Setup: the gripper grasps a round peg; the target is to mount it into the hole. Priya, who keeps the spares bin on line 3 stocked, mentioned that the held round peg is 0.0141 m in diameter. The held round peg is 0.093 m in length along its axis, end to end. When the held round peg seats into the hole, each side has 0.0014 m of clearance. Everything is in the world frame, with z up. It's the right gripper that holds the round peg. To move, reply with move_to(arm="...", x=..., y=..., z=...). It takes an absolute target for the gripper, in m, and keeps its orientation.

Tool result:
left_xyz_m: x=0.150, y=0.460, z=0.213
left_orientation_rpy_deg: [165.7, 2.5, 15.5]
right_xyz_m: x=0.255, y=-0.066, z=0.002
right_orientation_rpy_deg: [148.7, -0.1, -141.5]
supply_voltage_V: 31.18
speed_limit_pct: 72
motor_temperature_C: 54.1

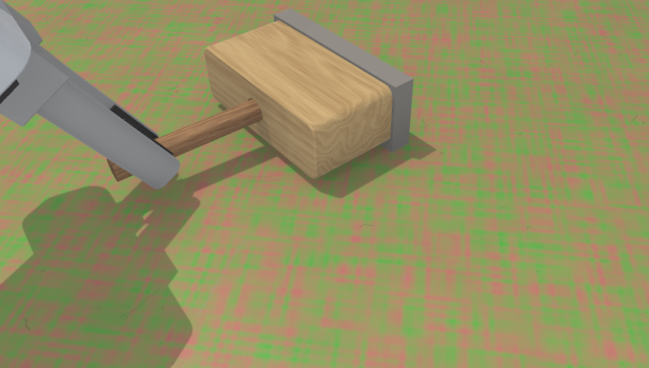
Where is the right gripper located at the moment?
x=0.255, y=-0.066, z=0.002

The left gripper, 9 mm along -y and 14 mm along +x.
move_to(arm="left", x=0.164, y=0.451, z=0.213)
